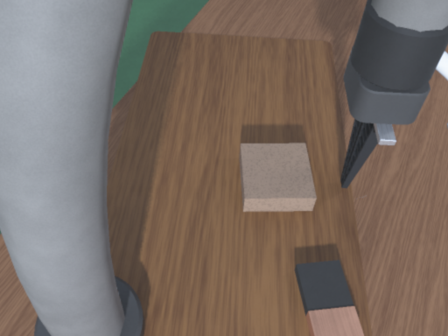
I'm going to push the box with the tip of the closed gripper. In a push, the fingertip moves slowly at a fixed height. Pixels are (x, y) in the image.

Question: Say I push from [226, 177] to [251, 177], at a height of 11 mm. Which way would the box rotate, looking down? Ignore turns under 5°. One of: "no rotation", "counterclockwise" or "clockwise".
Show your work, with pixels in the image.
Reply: In the image, it goes mostly right.
The center of mass is at [275, 176].
The push's line passes through the center of mass.
Pushing right, through the center of mass, slides it with almost no turn.
Answer: no rotation
